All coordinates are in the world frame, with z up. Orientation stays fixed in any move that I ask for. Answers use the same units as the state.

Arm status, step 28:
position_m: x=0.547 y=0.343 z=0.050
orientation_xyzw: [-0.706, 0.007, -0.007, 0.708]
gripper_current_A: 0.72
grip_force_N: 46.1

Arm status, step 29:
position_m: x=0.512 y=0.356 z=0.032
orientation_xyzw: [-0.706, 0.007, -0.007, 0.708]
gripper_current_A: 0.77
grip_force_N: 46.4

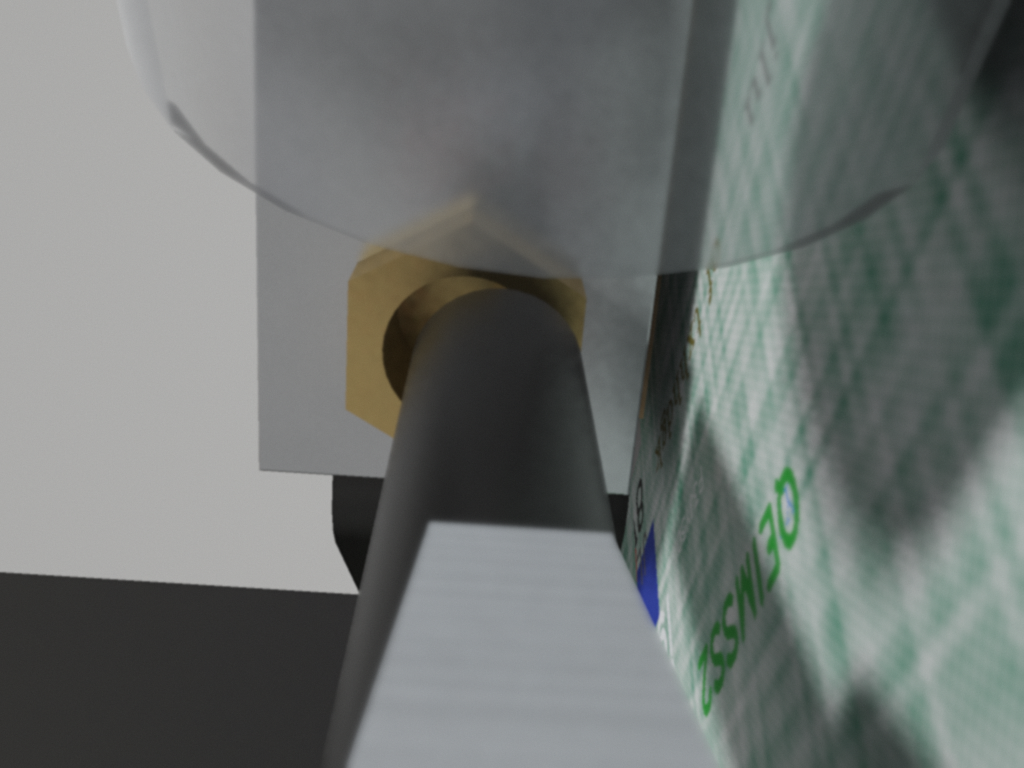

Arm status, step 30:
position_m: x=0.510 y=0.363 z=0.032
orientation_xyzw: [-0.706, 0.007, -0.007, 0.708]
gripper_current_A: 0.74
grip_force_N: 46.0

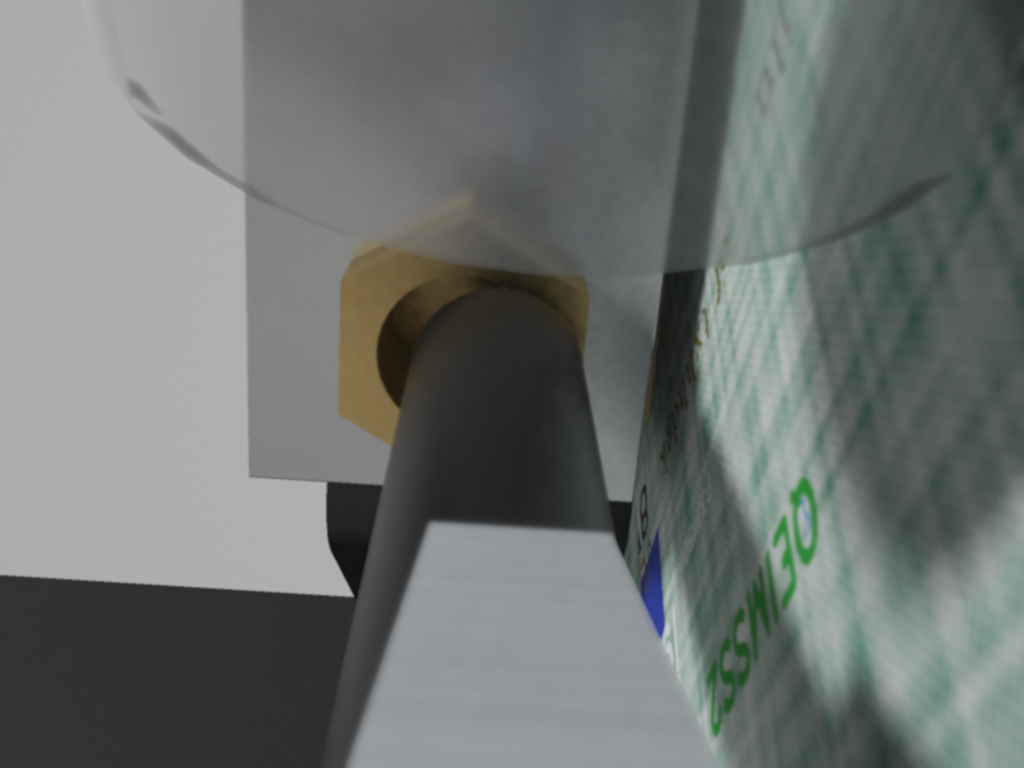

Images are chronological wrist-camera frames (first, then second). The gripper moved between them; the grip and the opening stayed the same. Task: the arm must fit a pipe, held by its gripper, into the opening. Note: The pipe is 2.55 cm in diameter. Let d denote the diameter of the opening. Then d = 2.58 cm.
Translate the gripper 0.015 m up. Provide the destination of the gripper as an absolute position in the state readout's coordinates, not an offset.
x=0.510 y=0.363 z=0.047
